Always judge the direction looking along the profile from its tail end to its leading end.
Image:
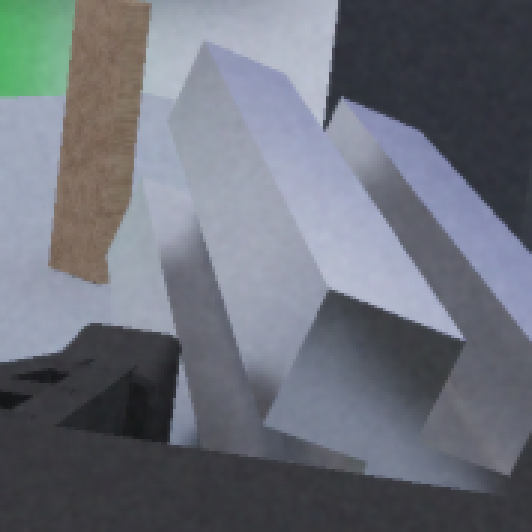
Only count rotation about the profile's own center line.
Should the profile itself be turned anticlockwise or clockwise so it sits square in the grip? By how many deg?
18° anticlockwise
